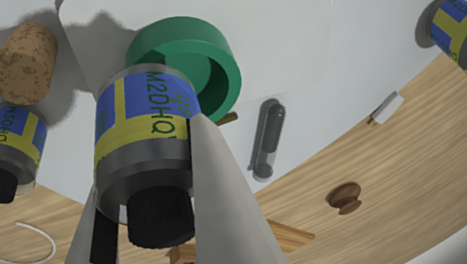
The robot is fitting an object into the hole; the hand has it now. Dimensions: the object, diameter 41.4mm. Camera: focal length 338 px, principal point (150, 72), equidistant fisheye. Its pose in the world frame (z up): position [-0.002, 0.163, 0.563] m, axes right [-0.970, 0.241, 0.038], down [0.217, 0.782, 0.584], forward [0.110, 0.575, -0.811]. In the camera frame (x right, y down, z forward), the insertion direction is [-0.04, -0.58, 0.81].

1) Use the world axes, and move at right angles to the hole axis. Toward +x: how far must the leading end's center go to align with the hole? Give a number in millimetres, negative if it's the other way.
-15.8
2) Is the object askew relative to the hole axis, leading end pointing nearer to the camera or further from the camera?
nearer
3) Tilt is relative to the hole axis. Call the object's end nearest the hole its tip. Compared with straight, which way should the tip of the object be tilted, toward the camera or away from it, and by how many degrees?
Away from the camera, 2°
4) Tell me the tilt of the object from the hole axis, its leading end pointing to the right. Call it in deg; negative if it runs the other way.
-3
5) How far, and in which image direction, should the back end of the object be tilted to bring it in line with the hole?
3° to the left
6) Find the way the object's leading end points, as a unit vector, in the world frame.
[0.04, -0.04, -1.00]
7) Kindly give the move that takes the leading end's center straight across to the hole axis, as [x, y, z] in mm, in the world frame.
[-15.8, 10.6, 0.0]
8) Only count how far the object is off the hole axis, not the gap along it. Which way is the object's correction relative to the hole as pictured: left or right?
Right
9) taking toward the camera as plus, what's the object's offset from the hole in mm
+8.6 mm
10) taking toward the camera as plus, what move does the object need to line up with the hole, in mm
-8.6 mm
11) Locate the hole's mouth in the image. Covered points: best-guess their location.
(183, 91)
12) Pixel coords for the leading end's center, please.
(145, 100)
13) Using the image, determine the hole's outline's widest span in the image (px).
92 px
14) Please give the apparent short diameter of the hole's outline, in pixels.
71 px
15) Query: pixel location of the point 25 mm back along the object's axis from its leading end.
(151, 145)
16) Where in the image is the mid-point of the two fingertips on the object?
(150, 157)
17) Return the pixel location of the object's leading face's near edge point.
(139, 64)
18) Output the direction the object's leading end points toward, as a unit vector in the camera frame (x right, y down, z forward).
[-0.09, -0.61, 0.79]
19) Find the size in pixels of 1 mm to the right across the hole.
2.2
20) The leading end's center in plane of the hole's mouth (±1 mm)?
no
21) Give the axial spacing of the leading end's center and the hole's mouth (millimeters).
13.1 mm
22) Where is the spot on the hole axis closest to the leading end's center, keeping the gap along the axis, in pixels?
(187, 110)
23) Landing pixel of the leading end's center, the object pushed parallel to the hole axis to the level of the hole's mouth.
(145, 81)
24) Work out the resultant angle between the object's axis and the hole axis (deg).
3°
